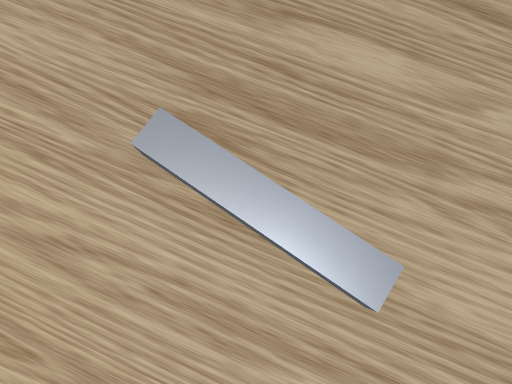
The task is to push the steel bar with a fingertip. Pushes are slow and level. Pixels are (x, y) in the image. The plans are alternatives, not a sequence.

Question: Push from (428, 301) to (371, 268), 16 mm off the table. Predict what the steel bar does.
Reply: It slides along with almost no turn.

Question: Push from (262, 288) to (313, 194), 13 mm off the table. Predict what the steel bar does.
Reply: It slides, and turns counterclockwise by about 30° (seen from above).

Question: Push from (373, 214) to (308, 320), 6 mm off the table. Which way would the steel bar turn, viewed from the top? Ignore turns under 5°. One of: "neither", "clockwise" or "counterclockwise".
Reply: clockwise

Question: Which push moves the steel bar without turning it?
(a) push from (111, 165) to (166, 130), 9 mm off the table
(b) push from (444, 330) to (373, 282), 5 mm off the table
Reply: (b)

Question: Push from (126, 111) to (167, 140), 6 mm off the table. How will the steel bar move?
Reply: It slides along with almost no turn.

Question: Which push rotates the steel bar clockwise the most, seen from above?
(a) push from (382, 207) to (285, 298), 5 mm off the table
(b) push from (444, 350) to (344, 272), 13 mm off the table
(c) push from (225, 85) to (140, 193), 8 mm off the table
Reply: (a)

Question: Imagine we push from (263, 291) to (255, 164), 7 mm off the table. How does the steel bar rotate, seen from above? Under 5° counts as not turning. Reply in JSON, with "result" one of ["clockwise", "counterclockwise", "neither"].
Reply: {"result": "neither"}

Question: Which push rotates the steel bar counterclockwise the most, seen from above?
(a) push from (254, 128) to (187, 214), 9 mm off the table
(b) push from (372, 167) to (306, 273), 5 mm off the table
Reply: (a)

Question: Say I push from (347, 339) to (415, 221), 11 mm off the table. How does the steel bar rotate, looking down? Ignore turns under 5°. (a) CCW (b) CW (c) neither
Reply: a

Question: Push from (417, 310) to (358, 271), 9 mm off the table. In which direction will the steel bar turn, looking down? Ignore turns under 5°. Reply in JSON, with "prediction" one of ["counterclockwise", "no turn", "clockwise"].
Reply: {"prediction": "no turn"}

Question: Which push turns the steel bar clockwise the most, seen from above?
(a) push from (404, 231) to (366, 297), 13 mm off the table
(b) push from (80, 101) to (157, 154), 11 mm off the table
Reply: (a)
